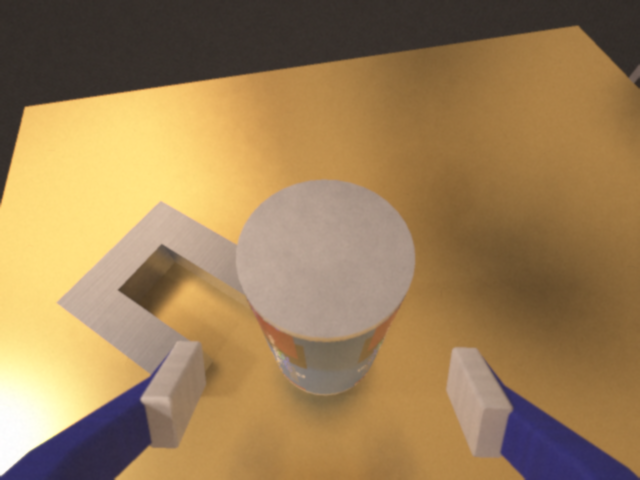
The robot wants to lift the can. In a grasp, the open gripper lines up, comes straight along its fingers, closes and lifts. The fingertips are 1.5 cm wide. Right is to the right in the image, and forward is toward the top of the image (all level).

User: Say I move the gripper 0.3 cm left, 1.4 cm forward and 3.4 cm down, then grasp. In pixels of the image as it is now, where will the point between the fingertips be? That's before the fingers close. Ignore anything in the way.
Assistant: (317, 350)

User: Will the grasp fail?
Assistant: Yes

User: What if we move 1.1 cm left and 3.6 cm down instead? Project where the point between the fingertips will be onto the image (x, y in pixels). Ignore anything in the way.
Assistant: (299, 385)

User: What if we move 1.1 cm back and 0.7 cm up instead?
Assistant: (326, 399)
